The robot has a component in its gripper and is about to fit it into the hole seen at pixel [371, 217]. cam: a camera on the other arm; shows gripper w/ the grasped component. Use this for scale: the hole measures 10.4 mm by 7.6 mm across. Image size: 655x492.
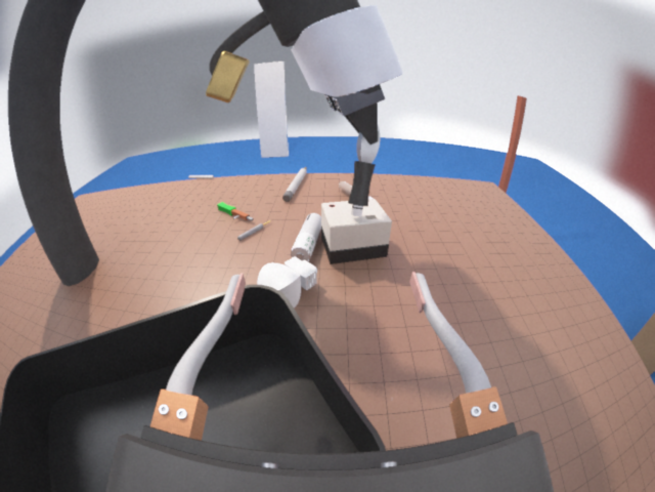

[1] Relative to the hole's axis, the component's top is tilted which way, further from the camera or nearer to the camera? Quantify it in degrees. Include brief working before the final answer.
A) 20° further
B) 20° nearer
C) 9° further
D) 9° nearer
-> If it were straight, the component would be seen about 61° from end-on
It's seen about 81° from end-on
Its top leans 81 - 61 = 20° further from the camera, so its leading end points nearer to the camera
Answer: A

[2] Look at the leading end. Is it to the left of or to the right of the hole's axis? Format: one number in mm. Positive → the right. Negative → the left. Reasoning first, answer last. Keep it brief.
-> Leading end at [356, 215], hole at [371, 217]
Gap along the axis ≈ 3.0 mm
Pushed straight in, it lands at [356, 218]
Its miss has a component of 15.2 px to the left
Scale that way ≈ 1.01 px/mm
Offset = 15.2 / 1.01 = 15.0 mm
Answer: -15.0

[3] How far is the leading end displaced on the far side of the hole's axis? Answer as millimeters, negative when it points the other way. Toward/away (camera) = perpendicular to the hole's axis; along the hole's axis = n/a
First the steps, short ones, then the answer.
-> Leading end at [356, 215], hole at [371, 217]
Gap along the axis ≈ 3.0 mm
Pushed straight in, it lands at [356, 218]
Its miss has a component of 2.6 px nearer to the camera
Scale that way ≈ 0.5 px/mm
Offset = 2.6 / 0.5 = 5.2 mm
Answer: -5.2

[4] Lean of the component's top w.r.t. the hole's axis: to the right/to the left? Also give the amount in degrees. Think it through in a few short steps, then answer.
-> Leading end at [356, 215]
50 mm back along its center line: [364, 164]
If it were straight, that would be at [358, 166]
The difference has a component of 5.6 px to the right
At about 1.09 px/mm, that's 5.6 / 1.09 = 5.1 mm
Its top leans asin(5.1 / 50) = 6° that way, so its leading end points to the left
Answer: 6° right

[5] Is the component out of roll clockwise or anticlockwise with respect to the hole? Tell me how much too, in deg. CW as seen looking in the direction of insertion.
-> Hard to tell from this view: somewhere between 7° clockwise and 43° anticlockwise. A closer look or another angle would help.

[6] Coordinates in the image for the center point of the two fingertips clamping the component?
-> [370, 141]

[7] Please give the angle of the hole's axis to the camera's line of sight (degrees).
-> 61

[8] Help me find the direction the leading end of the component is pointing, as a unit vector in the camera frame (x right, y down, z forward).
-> [-0.15, 0.95, 0.28]

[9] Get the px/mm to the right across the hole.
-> 1.0
